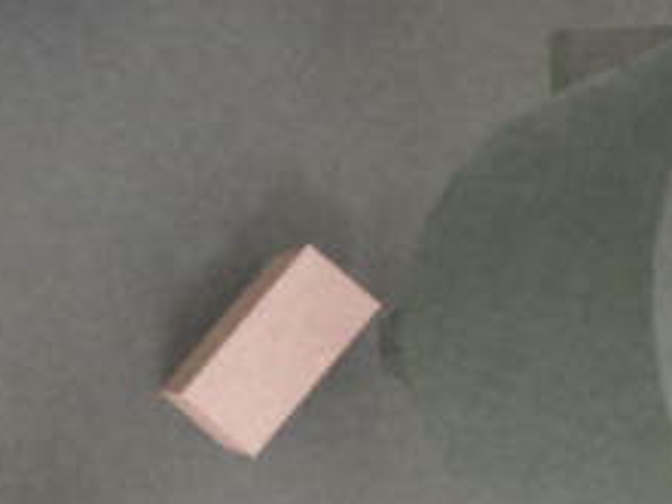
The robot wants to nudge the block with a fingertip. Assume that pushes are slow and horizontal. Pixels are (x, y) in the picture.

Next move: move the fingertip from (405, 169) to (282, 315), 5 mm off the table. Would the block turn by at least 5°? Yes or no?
No
